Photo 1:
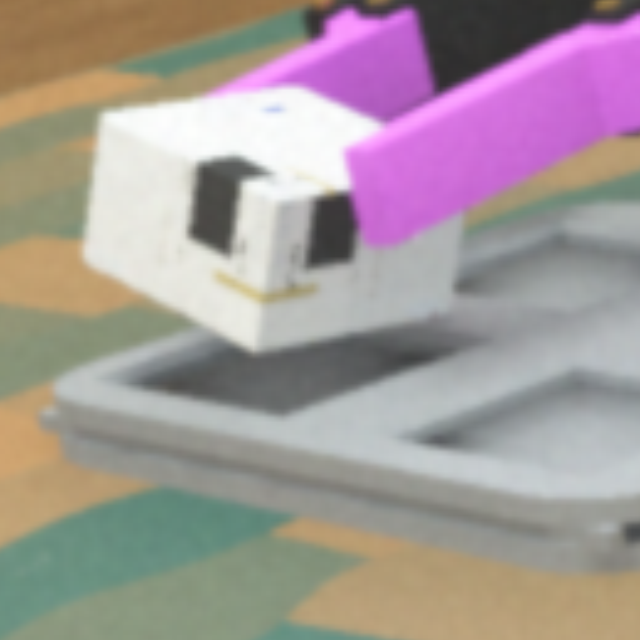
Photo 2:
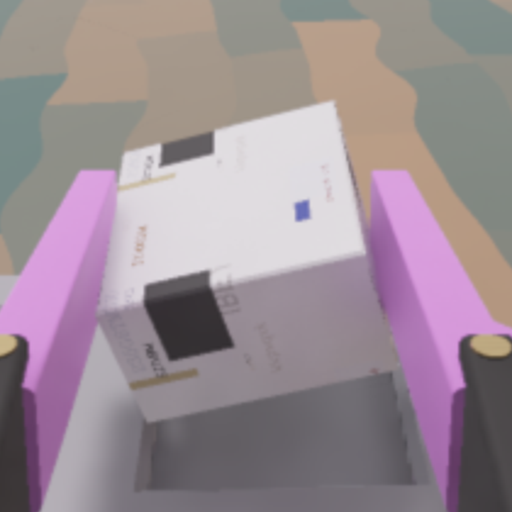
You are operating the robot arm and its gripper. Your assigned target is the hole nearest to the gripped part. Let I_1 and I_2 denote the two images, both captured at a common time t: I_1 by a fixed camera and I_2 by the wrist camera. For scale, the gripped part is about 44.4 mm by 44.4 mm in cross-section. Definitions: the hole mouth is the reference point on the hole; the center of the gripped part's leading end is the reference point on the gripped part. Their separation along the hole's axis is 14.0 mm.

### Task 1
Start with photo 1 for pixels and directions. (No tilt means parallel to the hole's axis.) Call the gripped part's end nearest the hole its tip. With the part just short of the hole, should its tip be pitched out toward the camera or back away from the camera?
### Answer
Out toward the camera

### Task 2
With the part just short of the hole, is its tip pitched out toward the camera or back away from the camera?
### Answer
Back away from the camera

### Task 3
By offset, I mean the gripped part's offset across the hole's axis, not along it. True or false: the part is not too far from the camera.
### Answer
True

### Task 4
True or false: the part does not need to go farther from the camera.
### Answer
False
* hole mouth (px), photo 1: x=292, y=359
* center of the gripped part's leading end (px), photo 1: x=265, y=289
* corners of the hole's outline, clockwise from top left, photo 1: x=106, y=377, x=301, y=311, x=480, y=340, x=283, y=412
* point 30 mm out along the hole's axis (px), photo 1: x=272, y=190
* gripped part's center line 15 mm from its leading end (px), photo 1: x=277, y=206
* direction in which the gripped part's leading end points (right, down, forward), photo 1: [-0.13, 0.96, 0.24]
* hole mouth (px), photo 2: x=276, y=380
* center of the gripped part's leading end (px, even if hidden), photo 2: x=266, y=302
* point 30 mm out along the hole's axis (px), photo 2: x=273, y=248
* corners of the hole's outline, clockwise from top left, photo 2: x=168, y=306, x=378, y=300, x=416, y=475, x=146, y=482
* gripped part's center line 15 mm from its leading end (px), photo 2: x=245, y=244
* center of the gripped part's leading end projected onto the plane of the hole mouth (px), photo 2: x=268, y=360
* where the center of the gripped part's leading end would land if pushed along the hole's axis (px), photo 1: x=275, y=368
